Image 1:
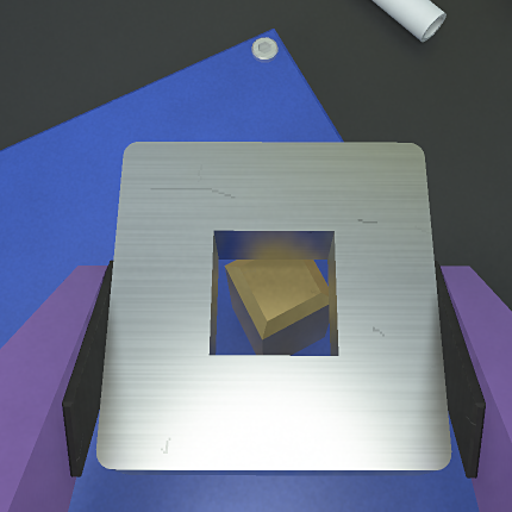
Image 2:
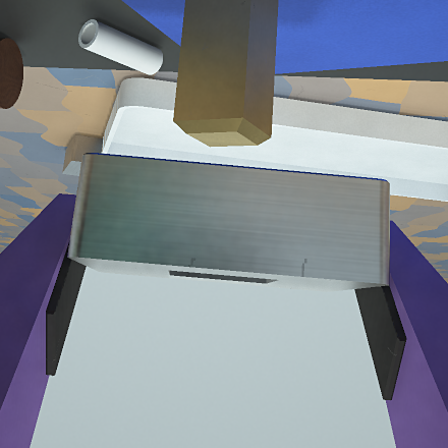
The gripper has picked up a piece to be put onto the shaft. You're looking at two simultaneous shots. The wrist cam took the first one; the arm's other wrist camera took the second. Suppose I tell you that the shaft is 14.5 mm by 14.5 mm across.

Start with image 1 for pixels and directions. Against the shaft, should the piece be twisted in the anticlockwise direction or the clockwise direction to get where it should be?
anticlockwise

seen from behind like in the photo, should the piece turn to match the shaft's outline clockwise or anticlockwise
anticlockwise

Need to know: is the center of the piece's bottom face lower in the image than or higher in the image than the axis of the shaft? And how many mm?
lower, 8 mm

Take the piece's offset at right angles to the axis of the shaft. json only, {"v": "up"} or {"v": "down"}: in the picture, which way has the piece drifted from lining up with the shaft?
{"v": "down"}

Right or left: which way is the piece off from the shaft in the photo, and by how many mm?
Left, 1 mm

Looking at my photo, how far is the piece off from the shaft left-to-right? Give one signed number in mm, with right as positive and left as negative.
-1 mm
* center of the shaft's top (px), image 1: (280, 279)
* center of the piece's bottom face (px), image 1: (273, 314)
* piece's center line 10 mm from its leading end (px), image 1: (273, 299)
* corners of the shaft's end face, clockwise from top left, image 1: (239, 267), (292, 240), (321, 292), (267, 321)
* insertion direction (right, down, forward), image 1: [0.00, 0.45, 0.89]
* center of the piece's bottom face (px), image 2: (227, 190)
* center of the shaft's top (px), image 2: (222, 139)
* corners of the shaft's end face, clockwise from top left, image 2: (186, 133), (236, 131), (257, 145), (209, 146)
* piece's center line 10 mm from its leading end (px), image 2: (223, 248)
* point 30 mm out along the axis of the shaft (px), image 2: (210, 303)
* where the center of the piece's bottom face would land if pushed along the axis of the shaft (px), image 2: (231, 129)
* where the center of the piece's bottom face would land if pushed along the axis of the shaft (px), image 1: (272, 328)

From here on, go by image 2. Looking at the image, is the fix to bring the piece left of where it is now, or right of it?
The fix is to bring it left.

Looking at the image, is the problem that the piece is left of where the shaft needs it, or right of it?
It's right of it.
